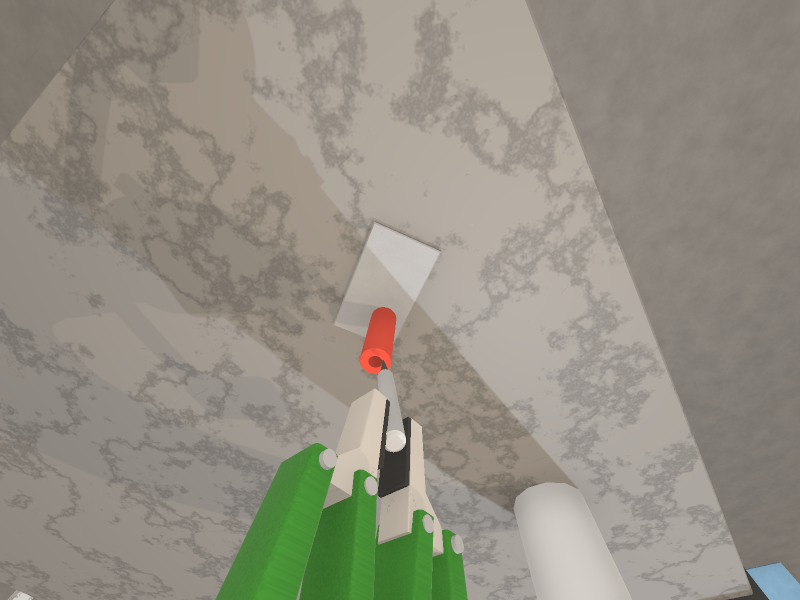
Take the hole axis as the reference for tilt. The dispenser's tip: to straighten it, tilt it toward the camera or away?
Toward, by 19°.
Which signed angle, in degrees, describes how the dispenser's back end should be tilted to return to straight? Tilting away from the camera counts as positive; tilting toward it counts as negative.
+19°
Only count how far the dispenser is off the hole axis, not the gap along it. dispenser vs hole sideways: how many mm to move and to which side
4.6 mm, left
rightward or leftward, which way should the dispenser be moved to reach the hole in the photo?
leftward
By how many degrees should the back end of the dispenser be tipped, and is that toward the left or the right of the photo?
5°, toward the left.
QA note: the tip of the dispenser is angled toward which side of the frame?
Left
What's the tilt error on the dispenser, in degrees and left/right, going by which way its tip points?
5° left
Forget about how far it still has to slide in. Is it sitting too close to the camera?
Yes
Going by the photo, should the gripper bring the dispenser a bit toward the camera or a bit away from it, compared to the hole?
A bit away from the camera, 5.8 mm.
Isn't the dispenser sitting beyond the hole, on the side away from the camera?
No
